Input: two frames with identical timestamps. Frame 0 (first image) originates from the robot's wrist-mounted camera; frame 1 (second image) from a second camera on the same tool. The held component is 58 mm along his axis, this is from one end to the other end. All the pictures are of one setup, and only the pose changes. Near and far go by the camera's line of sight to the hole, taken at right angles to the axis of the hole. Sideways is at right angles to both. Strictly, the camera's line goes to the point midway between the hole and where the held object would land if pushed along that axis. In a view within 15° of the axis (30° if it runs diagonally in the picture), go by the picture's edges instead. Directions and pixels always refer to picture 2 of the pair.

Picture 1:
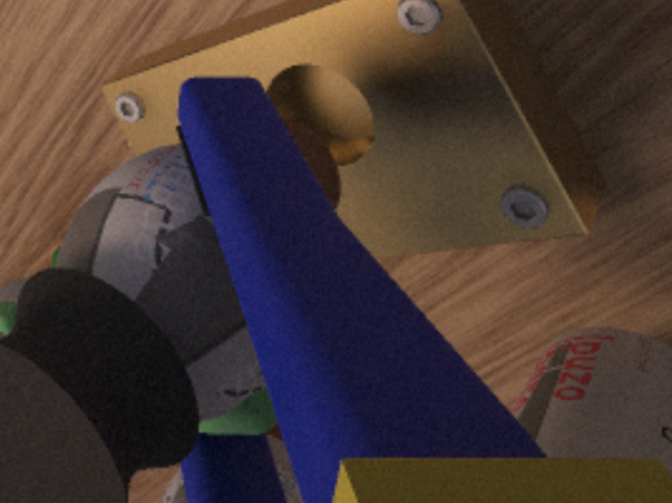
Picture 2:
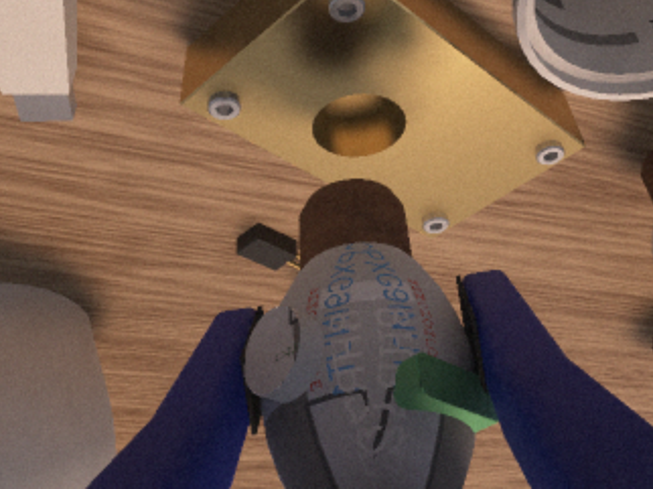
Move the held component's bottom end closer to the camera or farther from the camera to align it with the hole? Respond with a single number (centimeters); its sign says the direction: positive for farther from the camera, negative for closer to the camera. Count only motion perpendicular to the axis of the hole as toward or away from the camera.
0.3
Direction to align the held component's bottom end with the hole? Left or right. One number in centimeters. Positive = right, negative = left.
0.3
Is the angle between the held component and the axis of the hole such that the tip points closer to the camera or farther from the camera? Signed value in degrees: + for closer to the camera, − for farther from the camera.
0

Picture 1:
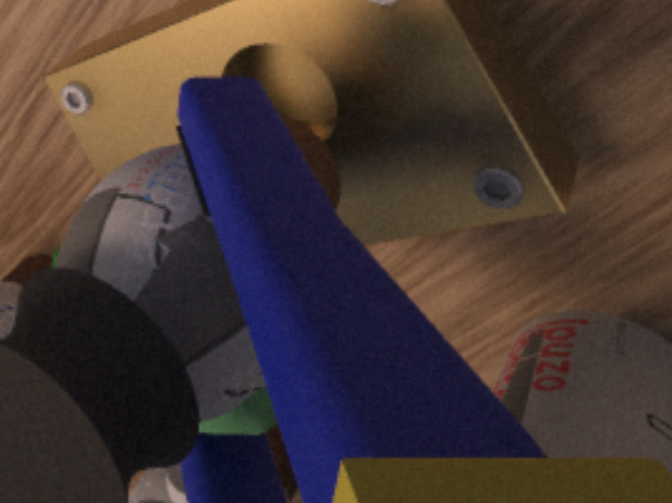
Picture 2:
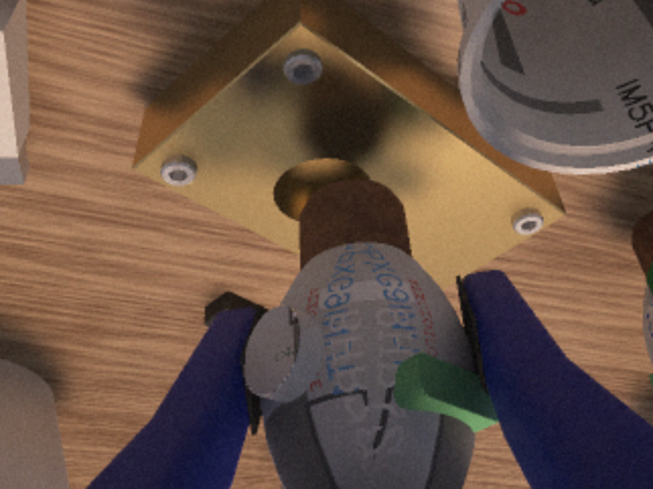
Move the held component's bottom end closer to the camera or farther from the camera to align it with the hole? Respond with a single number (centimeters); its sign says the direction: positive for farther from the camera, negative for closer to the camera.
0.5
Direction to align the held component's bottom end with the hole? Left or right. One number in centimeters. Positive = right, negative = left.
-0.4
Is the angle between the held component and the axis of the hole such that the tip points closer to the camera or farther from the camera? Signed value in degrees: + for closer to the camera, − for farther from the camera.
4

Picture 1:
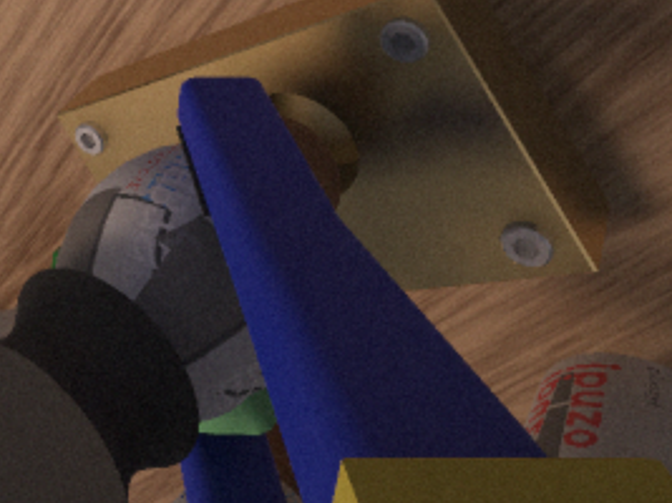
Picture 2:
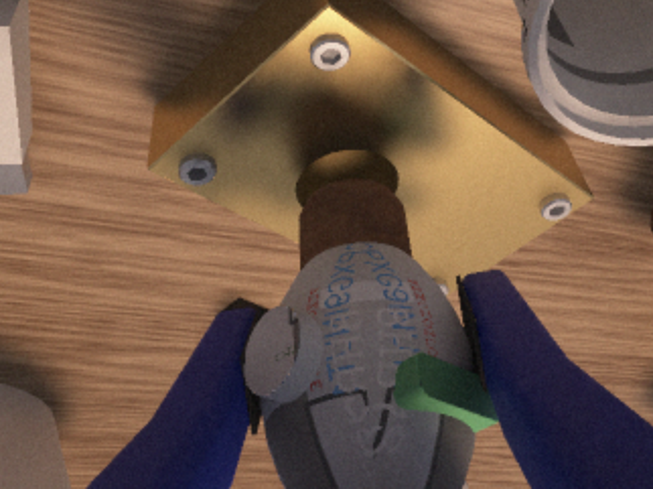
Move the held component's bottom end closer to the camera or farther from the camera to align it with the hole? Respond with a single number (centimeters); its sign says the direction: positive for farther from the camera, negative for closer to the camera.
0.0
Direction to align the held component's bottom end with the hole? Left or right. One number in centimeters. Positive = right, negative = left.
0.0
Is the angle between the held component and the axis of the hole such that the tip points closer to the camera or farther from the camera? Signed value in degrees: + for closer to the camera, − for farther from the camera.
4

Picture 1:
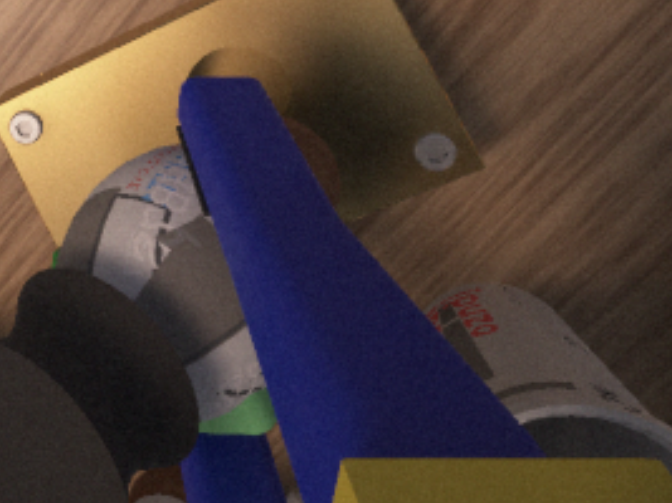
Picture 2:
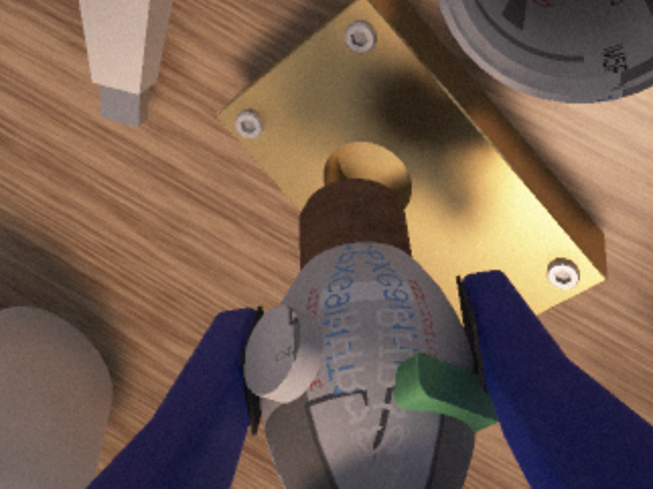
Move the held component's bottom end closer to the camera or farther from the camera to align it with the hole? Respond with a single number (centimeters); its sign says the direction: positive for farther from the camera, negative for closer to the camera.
0.8
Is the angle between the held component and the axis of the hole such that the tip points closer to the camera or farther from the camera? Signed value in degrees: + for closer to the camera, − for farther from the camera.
14

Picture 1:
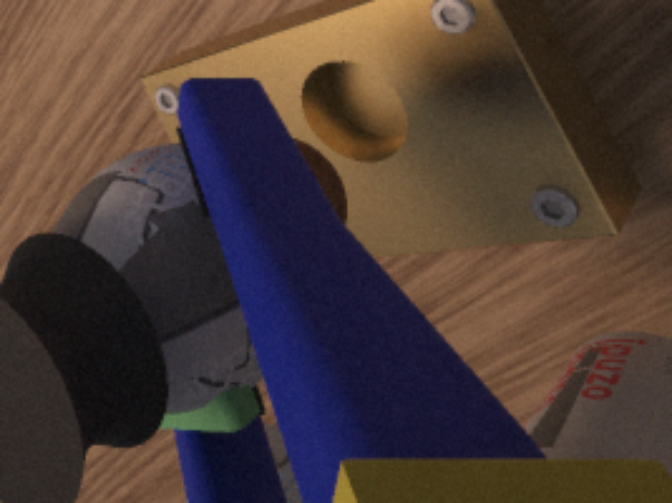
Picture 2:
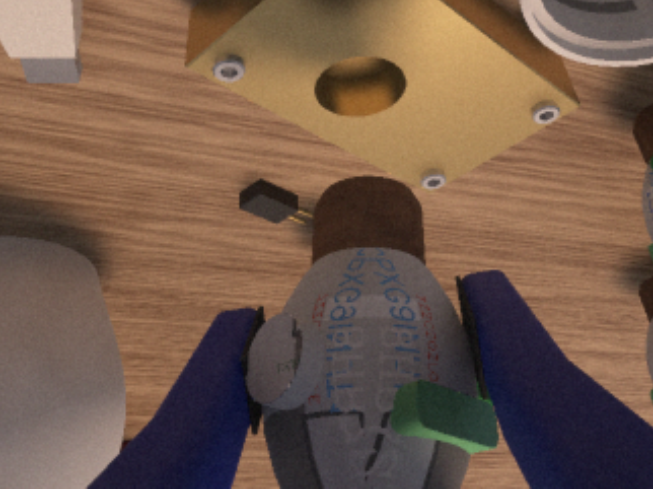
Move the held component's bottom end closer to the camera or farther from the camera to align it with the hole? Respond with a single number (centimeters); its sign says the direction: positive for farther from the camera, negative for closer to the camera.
0.3
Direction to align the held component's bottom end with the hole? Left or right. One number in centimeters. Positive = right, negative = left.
0.1
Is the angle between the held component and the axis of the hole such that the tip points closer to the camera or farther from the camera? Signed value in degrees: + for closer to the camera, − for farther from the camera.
3

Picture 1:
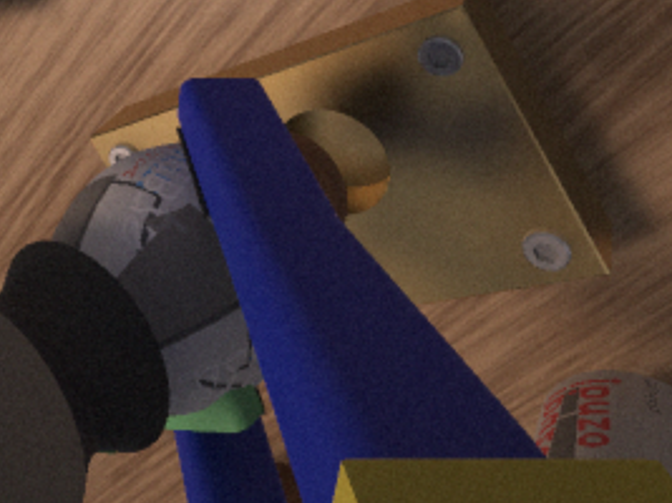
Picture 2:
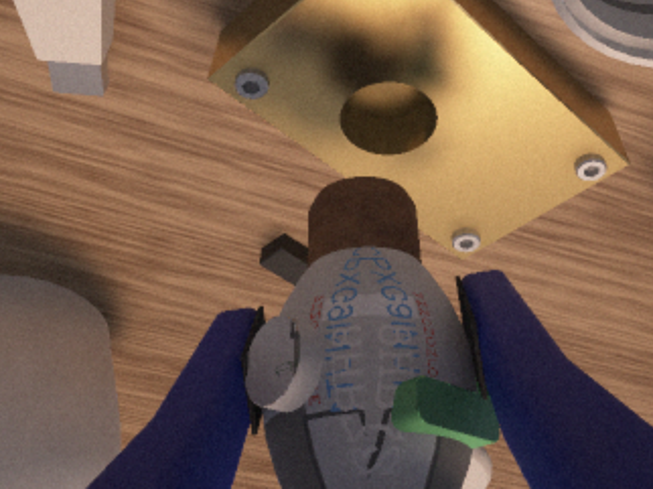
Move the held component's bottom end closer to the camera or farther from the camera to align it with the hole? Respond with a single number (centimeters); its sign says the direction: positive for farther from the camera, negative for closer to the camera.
-0.2
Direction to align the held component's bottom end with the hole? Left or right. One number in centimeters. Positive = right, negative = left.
0.5
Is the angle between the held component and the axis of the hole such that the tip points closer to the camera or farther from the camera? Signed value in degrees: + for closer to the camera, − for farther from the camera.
12
